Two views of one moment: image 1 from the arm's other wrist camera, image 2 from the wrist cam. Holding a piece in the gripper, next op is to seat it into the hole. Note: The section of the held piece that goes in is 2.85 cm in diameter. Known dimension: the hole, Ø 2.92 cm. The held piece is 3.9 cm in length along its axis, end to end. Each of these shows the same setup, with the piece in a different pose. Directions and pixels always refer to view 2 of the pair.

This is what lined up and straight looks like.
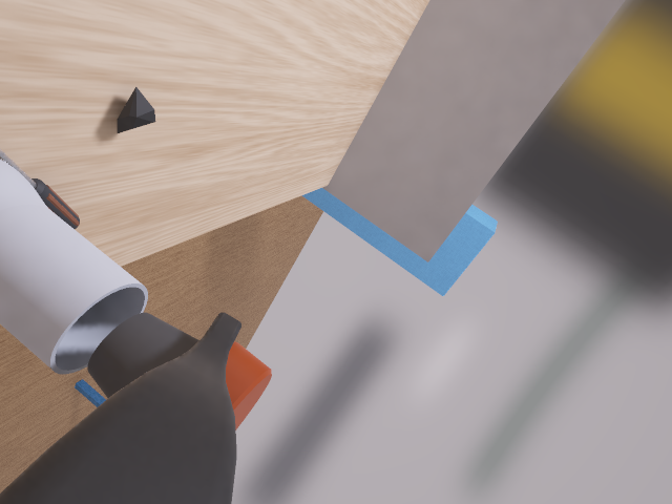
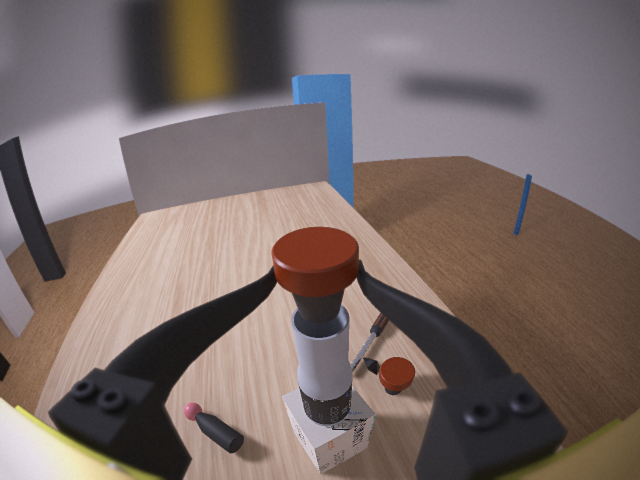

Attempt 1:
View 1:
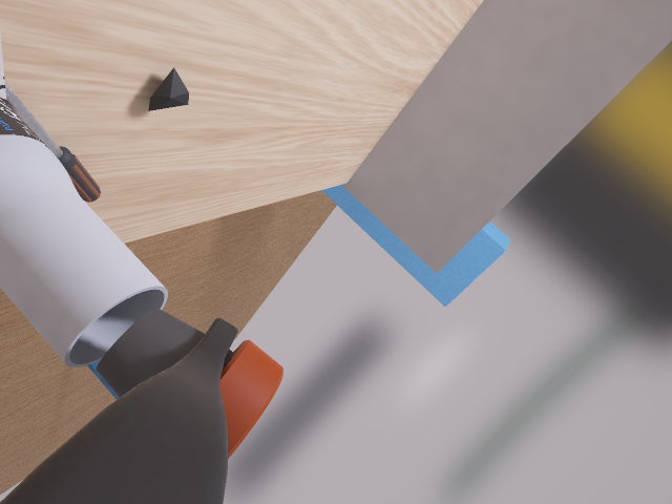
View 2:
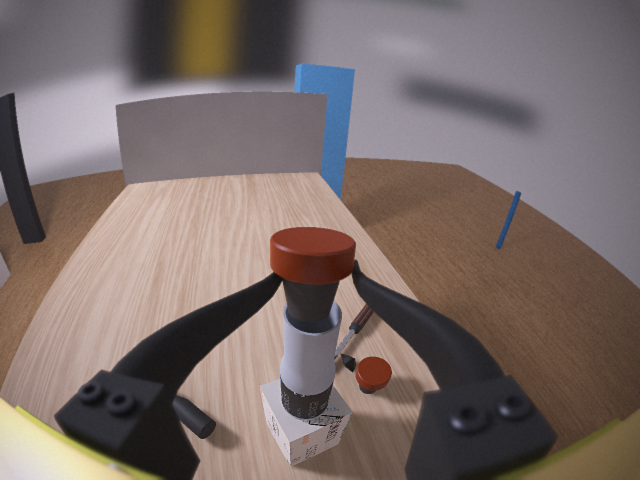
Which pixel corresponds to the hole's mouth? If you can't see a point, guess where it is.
(312,312)
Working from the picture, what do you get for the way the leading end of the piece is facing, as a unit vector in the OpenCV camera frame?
[-0.07, 0.95, 0.31]
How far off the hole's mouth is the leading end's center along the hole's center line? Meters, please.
0.005 m

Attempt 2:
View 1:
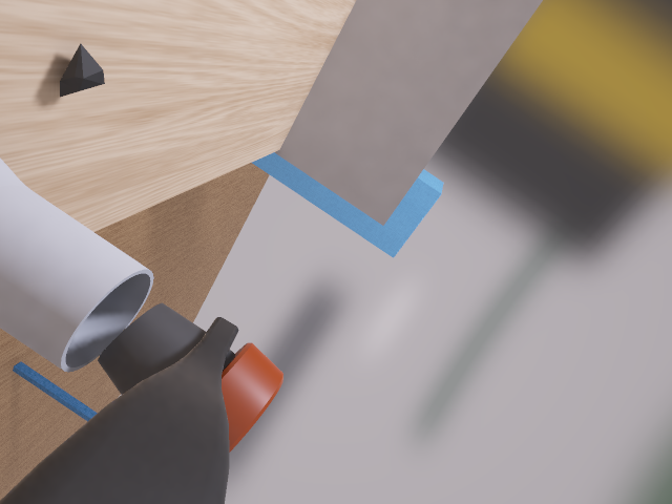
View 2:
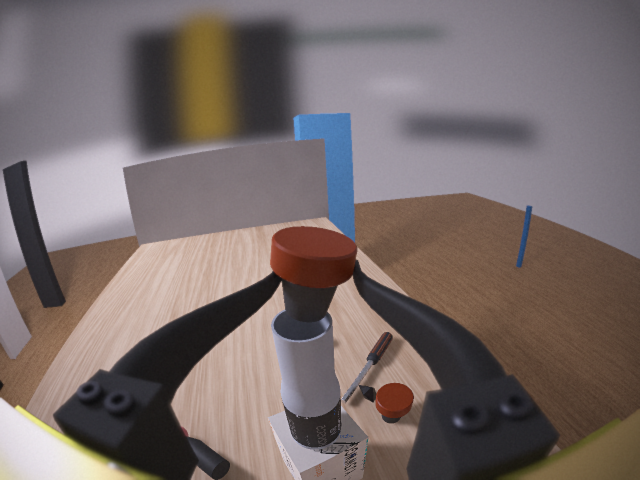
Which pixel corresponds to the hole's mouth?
(301,322)
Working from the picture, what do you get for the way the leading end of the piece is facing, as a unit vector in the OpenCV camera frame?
[-0.13, 0.93, 0.35]
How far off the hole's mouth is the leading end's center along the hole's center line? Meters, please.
0.005 m

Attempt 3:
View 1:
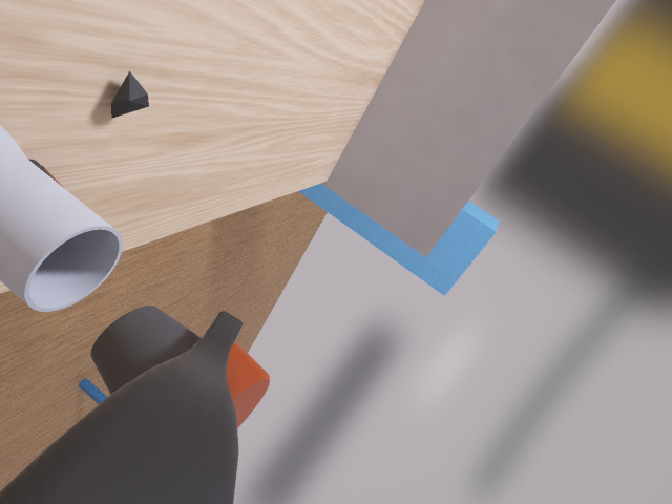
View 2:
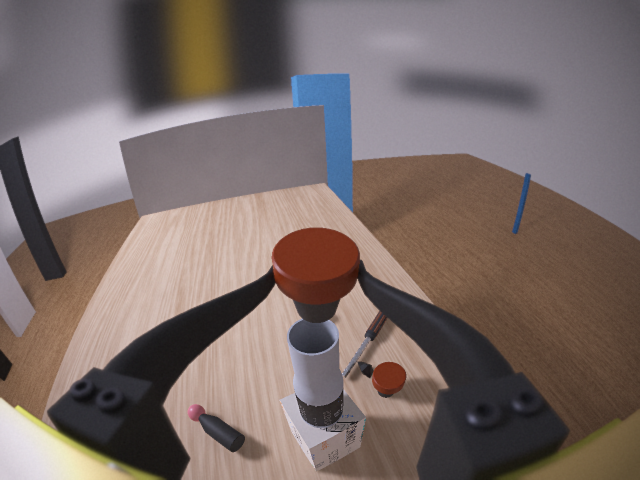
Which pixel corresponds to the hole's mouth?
(312,334)
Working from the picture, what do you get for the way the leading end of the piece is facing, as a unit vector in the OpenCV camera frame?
[0.00, 0.80, 0.60]
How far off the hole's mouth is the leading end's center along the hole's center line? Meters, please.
0.026 m
